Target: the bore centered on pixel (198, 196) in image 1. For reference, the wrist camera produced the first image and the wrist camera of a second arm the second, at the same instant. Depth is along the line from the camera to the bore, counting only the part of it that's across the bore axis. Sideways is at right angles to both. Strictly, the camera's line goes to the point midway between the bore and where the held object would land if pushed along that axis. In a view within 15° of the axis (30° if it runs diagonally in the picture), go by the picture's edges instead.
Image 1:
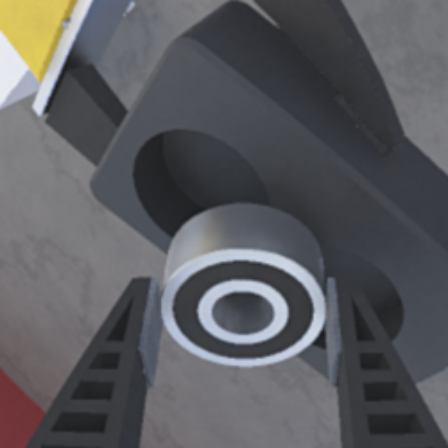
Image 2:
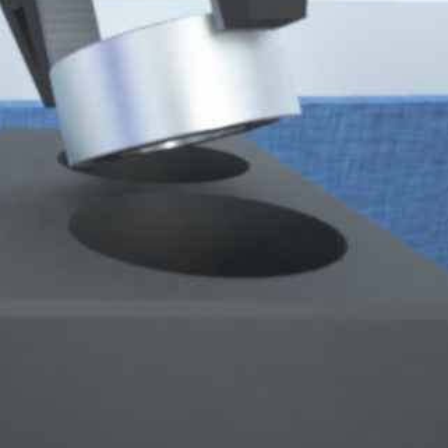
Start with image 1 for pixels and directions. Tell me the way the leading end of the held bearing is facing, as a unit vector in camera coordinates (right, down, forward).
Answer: [0.00, -0.73, 0.69]
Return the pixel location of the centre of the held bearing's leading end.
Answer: [244, 266]
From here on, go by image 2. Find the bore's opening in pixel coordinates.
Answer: [202, 227]
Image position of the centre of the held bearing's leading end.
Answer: [181, 142]
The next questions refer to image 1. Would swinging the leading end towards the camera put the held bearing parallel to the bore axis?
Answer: Yes
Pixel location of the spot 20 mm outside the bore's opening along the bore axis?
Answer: [165, 239]
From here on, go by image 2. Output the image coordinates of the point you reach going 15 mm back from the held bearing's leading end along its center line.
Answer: [164, 63]
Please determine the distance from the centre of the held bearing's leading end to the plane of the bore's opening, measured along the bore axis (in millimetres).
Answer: 9.6 mm
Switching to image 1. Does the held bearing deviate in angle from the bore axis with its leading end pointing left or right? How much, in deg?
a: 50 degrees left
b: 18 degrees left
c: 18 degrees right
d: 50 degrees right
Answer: b
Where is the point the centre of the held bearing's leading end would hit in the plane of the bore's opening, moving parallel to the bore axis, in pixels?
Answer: [257, 245]
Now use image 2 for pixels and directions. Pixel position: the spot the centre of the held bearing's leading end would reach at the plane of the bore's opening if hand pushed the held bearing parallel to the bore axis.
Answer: [179, 192]
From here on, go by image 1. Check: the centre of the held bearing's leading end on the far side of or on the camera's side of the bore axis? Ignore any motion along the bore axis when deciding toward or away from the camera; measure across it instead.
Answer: Far side
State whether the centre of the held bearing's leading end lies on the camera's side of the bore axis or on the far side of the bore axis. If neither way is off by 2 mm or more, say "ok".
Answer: Far side
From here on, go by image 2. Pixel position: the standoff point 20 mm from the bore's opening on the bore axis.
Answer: [210, 103]
